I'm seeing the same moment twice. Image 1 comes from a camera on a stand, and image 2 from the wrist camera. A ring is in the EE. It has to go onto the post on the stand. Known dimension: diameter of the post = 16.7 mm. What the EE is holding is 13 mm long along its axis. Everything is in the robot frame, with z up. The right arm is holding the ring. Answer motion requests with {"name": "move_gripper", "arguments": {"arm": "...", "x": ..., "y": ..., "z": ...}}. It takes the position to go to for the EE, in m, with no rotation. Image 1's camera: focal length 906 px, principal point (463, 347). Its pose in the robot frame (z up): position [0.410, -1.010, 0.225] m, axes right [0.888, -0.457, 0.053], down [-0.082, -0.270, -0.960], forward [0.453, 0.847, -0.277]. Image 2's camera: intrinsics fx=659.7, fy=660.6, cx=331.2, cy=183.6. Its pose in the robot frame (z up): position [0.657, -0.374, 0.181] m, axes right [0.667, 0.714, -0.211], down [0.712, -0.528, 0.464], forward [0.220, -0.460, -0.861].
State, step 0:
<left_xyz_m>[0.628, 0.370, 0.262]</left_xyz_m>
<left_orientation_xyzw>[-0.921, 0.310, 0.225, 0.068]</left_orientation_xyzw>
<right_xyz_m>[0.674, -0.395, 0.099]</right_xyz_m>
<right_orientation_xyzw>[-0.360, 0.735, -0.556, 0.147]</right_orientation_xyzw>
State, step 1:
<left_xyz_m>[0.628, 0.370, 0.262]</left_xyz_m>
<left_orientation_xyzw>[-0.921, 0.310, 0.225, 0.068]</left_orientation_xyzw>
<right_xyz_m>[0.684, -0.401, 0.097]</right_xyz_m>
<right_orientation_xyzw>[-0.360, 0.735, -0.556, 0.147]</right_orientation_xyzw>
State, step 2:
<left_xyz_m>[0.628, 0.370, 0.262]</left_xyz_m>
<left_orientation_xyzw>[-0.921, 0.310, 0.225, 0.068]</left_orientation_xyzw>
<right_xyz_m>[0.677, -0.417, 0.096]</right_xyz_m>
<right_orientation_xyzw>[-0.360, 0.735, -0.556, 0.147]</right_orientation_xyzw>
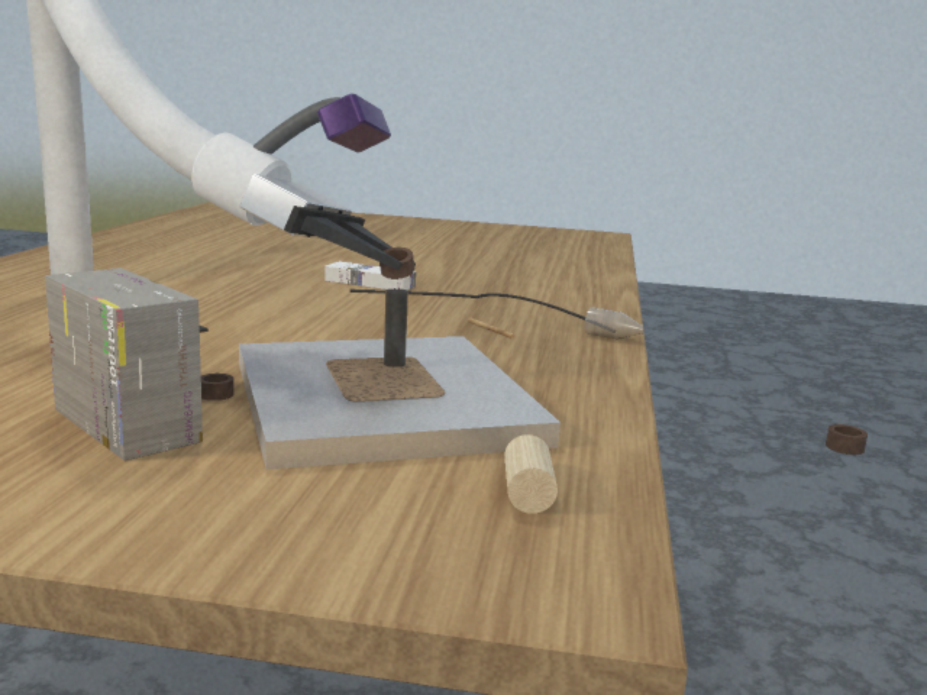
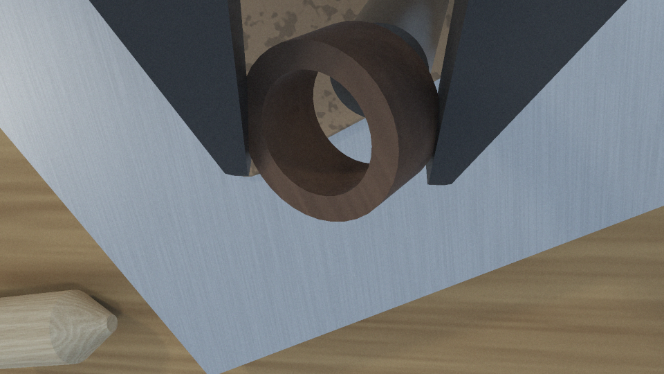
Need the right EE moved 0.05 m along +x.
{"name": "move_gripper", "arguments": {"arm": "right", "x": 0.727, "y": -0.417, "z": 0.096}}

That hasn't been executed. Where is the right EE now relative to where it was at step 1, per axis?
[-0.007, -0.016, -0.001]

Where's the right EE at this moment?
[0.677, -0.417, 0.096]
